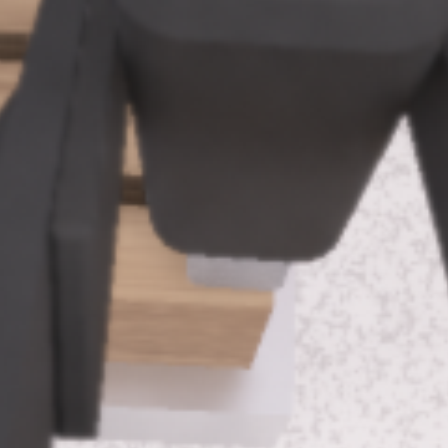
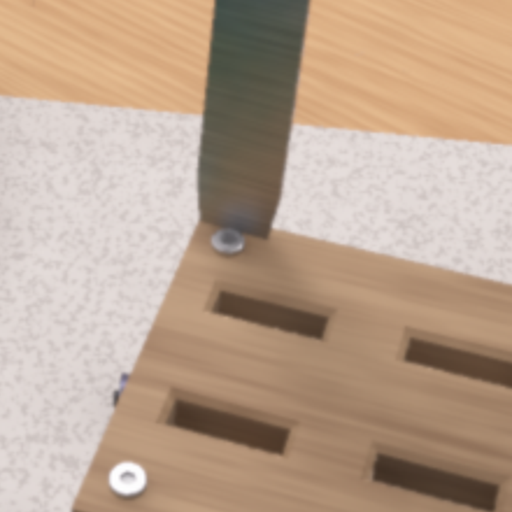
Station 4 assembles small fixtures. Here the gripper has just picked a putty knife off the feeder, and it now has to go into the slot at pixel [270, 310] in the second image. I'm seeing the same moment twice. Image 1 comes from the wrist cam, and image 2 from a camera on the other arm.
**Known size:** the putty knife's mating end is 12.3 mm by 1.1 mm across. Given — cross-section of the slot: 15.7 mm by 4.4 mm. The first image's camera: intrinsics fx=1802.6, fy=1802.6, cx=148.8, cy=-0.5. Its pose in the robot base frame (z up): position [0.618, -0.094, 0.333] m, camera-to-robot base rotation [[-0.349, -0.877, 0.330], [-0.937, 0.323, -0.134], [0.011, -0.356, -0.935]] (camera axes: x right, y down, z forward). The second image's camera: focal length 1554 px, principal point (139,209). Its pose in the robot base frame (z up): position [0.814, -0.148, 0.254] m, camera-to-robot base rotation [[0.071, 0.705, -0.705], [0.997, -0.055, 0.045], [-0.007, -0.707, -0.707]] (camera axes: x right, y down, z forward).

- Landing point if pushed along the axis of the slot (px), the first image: (234,287)
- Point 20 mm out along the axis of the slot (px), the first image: (174,149)
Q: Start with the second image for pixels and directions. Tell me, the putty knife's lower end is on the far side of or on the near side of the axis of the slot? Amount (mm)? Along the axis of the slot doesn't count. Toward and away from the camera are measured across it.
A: 14.7 mm to the far side
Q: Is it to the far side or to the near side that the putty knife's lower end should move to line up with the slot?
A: Near side
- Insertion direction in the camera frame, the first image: [-0.01, 0.36, 0.93]
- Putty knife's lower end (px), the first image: (234,286)
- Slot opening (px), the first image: (170,190)
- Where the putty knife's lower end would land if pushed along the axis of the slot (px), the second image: (233,230)
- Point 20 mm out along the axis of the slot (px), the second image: (278,206)
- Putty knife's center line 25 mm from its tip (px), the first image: (238,261)
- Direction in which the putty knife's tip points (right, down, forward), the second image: [-0.05, 0.76, 0.65]
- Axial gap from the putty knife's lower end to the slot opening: 0.3 mm
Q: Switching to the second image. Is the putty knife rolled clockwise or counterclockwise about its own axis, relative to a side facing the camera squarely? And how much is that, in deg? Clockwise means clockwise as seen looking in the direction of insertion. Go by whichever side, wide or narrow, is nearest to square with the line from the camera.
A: 13 degrees clockwise
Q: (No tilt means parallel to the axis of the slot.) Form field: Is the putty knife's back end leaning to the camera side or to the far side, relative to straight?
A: The back end leans 5° to the far side.
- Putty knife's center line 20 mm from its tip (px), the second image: (247,118)
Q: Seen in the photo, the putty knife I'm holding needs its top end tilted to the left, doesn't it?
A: Yes
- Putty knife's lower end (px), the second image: (233,229)
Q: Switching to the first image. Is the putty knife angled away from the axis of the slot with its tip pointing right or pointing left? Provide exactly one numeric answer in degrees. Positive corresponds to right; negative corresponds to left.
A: 2
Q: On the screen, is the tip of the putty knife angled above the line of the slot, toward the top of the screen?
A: Yes
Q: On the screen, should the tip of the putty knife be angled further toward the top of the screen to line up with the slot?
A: No
